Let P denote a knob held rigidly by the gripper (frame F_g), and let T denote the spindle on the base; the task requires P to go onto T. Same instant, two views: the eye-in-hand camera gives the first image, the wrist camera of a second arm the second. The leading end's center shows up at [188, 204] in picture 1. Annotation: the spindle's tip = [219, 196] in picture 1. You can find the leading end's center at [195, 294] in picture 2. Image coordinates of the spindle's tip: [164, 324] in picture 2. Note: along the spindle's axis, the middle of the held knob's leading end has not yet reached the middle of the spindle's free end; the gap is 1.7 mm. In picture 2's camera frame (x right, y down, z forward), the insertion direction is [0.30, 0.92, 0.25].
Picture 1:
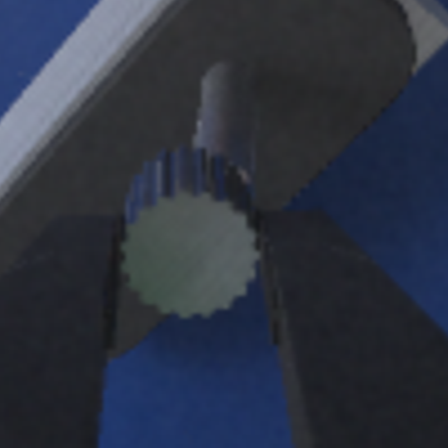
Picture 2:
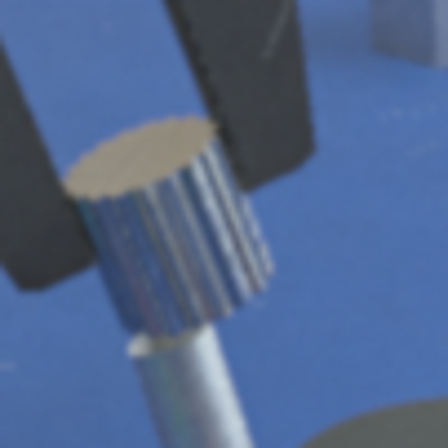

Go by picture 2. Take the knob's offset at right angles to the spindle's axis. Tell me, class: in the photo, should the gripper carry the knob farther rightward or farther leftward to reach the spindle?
It should carry it farther leftward.

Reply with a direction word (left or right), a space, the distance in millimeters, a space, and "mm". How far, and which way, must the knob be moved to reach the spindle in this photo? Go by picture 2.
left 4 mm

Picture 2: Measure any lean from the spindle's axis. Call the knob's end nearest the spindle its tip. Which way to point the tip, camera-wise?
Toward the camera.

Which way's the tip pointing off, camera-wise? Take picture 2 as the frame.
Away from the camera.

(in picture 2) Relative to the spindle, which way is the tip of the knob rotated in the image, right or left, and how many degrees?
Right, 4 degrees

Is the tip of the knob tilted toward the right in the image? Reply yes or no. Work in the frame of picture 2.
yes

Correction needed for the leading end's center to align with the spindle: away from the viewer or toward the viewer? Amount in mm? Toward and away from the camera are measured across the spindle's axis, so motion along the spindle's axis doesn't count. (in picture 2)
Toward, 1 mm
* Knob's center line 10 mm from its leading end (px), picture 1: [189, 235]
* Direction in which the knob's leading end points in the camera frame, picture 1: [-0.01, -0.34, 0.94]
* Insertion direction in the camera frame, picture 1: [0.08, -0.49, 0.87]
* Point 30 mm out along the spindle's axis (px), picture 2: [70, 43]
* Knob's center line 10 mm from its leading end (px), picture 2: [160, 209]
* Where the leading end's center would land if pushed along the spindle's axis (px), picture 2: [200, 309]
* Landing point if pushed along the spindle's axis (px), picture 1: [189, 198]

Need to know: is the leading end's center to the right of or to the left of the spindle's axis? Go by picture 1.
Left

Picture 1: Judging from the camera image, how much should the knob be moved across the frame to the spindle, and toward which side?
4 mm toward the right
